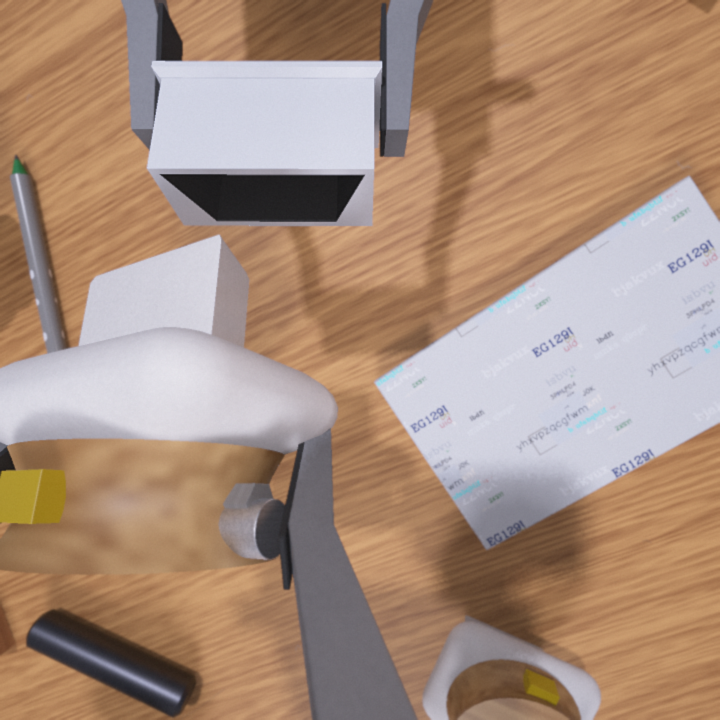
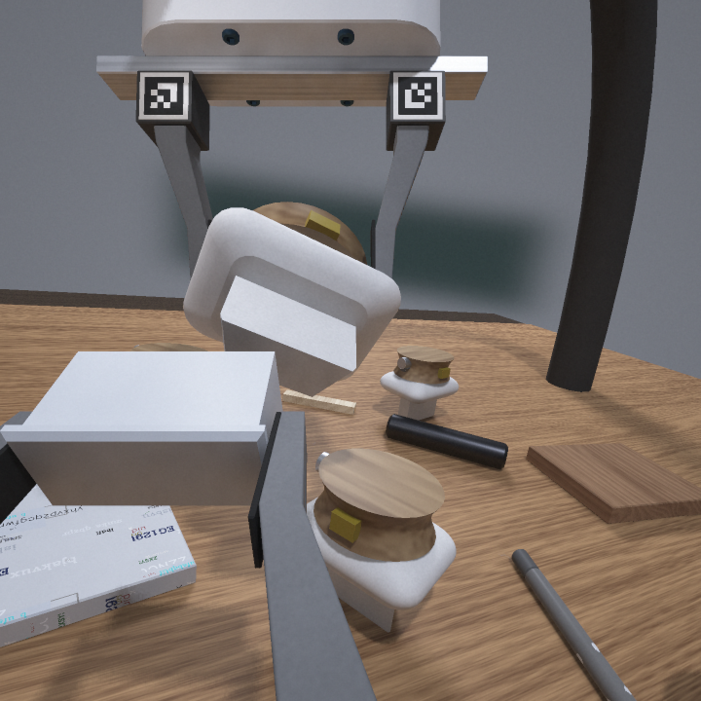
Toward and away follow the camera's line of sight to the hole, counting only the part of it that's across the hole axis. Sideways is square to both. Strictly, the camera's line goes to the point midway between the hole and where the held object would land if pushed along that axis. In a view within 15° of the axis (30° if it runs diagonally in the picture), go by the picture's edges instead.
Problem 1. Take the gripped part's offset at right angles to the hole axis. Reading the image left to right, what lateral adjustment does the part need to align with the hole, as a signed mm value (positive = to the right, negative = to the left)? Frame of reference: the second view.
-19.3 mm
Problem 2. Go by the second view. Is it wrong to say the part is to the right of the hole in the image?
No
